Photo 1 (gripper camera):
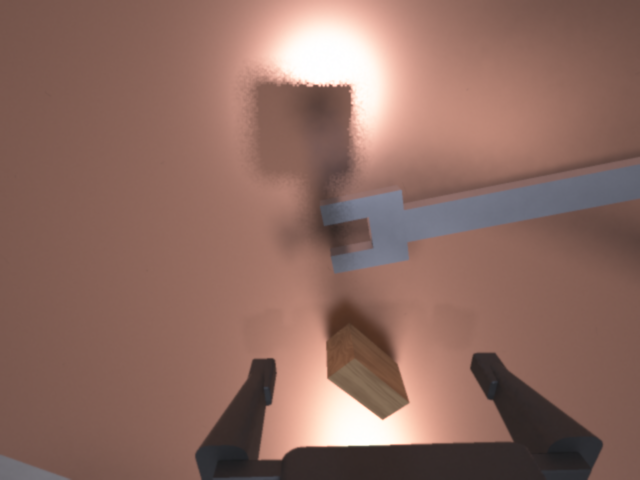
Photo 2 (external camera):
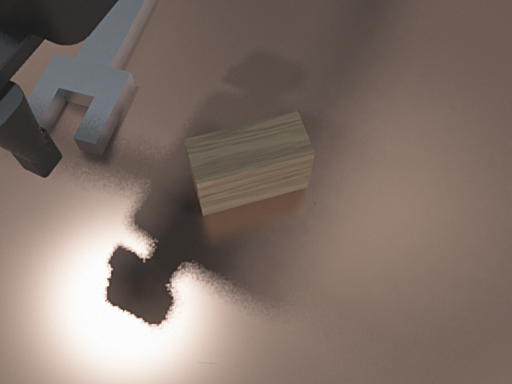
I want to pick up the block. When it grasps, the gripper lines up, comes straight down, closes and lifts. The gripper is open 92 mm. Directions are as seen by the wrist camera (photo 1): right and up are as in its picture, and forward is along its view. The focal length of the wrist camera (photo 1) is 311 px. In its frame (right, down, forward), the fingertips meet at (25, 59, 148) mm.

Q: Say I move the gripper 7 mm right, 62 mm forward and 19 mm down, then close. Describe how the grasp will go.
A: It's held firmly, and lifts cleanly.

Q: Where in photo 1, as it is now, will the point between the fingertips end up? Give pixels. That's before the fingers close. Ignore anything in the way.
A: (367, 355)
